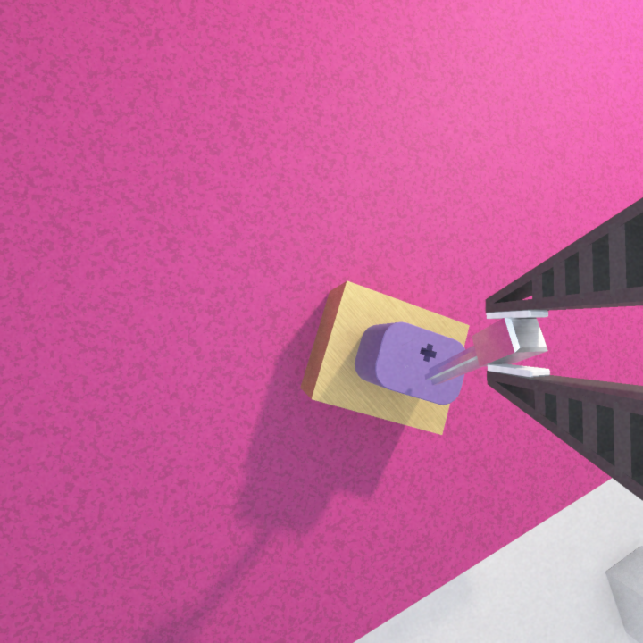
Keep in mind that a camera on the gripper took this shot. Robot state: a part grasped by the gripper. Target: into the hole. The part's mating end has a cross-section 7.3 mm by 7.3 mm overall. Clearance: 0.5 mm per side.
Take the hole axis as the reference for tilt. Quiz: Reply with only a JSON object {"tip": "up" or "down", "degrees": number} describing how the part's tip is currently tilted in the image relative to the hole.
{"tip": "down", "degrees": 18}

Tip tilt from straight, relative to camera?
7° away from the camera.

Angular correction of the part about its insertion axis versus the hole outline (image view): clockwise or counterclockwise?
clockwise

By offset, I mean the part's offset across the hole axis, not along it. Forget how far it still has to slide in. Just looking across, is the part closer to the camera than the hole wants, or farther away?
closer

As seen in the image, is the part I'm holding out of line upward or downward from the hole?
downward

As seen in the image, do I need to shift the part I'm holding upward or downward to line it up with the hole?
upward

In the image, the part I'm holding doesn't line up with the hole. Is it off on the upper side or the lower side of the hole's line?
lower
